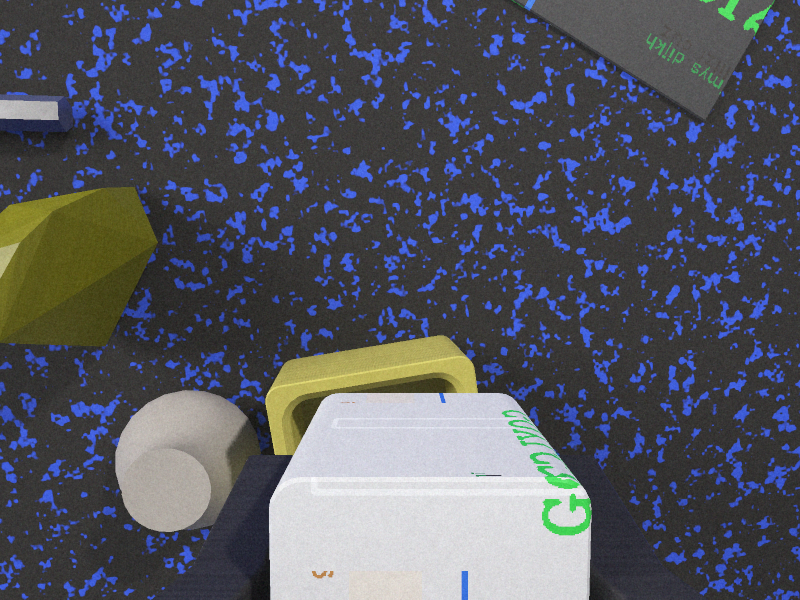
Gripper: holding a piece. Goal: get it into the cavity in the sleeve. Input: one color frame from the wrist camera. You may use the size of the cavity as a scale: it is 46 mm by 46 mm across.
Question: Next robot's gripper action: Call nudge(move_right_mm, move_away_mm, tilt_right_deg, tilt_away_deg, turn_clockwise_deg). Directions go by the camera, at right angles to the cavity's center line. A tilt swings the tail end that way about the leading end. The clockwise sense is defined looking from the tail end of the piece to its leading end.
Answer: nudge(-7.1, 7.7, 4, 2, -9)
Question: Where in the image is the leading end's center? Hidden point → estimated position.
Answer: (418, 490)
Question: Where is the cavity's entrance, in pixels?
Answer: (385, 472)
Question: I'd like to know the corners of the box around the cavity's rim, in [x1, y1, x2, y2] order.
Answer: [285, 376, 479, 566]
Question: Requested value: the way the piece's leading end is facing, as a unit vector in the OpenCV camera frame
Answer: [0.00, -0.08, 1.00]
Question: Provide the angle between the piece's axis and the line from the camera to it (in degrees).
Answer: 23°
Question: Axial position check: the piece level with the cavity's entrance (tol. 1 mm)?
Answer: No
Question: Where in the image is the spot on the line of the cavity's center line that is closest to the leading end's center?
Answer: (392, 531)
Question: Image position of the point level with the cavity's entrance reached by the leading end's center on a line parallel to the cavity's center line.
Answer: (405, 439)
